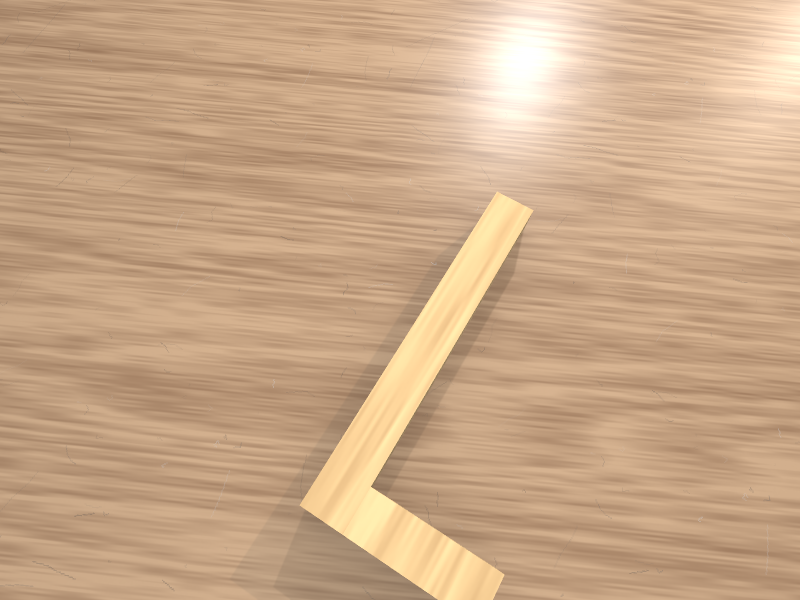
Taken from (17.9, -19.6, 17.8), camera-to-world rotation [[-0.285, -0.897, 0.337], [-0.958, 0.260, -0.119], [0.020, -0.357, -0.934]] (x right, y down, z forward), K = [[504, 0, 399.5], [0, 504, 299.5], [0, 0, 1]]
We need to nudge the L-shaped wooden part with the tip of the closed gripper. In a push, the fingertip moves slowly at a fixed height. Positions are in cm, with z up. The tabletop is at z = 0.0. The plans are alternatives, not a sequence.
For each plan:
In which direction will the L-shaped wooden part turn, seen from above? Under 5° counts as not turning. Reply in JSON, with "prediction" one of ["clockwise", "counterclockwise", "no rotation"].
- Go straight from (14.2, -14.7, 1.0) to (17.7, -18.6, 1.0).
{"prediction": "no rotation"}
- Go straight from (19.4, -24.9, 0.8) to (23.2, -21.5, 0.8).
{"prediction": "counterclockwise"}
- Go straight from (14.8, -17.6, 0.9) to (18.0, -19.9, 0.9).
{"prediction": "no rotation"}
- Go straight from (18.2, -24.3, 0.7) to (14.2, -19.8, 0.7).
{"prediction": "clockwise"}
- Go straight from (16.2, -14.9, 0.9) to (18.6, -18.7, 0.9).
{"prediction": "no rotation"}
